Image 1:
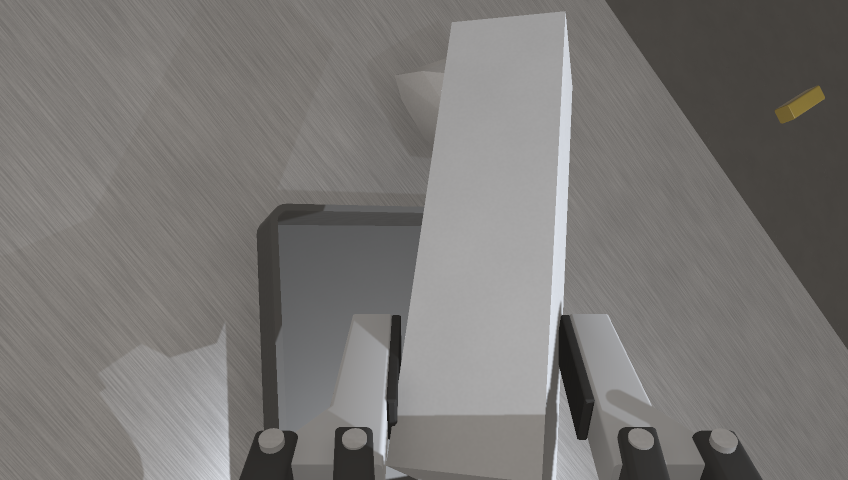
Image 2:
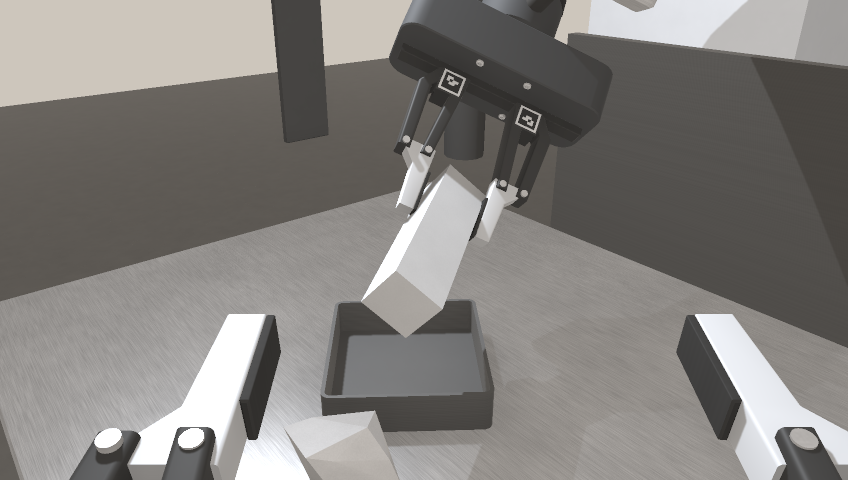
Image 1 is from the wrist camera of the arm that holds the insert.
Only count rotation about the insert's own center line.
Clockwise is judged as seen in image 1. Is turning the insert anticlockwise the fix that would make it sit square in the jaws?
no

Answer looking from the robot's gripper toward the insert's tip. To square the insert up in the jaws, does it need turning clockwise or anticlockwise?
clockwise

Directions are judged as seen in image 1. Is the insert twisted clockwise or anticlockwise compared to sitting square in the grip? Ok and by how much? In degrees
anticlockwise, 15.1°

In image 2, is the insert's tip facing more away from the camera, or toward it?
toward

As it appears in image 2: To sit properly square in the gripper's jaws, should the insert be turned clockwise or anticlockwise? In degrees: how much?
anticlockwise, 15.1°
